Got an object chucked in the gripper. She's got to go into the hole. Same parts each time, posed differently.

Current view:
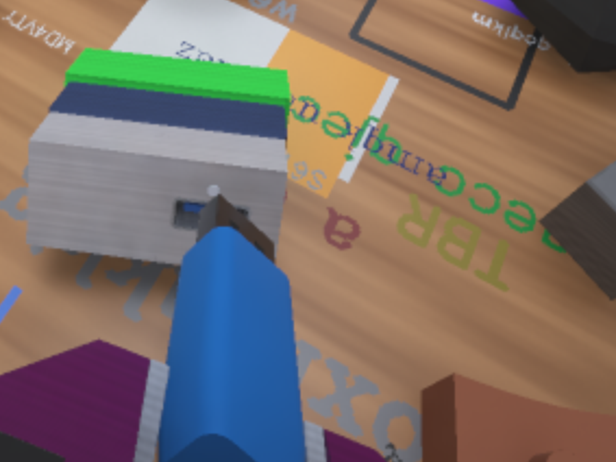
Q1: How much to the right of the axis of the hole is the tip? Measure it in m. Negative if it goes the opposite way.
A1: 0.004
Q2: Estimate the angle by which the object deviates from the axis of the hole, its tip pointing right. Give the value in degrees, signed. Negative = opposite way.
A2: -1
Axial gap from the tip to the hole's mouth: 0.011 m

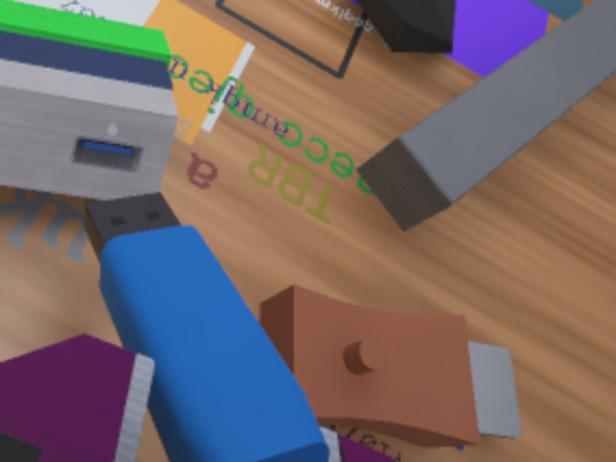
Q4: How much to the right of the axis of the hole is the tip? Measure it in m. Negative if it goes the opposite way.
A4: 0.002
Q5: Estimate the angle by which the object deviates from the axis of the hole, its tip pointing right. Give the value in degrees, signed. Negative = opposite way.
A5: -14
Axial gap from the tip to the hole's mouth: 0.031 m

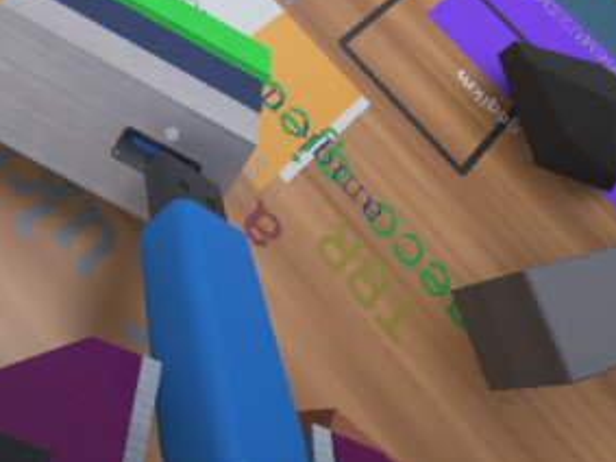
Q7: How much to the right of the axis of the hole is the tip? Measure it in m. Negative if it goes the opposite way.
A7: 0.004
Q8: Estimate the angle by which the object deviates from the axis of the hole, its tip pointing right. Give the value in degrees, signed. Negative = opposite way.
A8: -17
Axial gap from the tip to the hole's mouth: 0.003 m

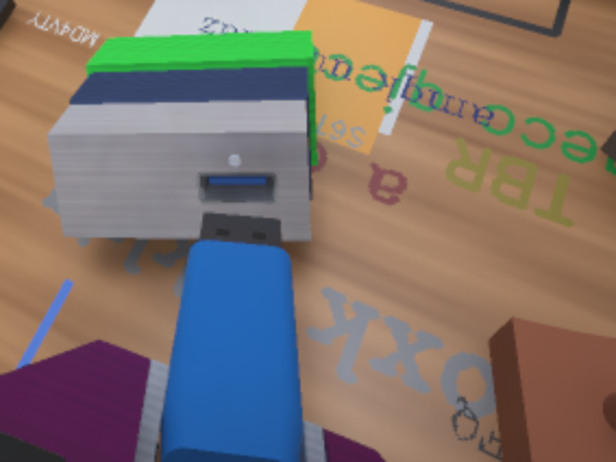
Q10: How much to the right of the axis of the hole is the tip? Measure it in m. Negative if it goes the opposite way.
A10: 0.002
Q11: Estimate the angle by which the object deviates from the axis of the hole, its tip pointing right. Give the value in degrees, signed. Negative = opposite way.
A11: -3
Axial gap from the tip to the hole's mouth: 0.011 m

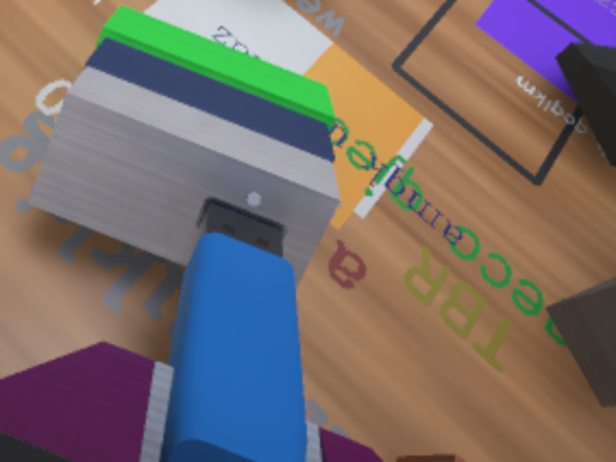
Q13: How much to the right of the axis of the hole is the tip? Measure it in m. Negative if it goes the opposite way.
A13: 0.000
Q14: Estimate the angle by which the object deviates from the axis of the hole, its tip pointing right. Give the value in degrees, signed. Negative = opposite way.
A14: 0
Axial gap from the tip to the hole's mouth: 0.000 m
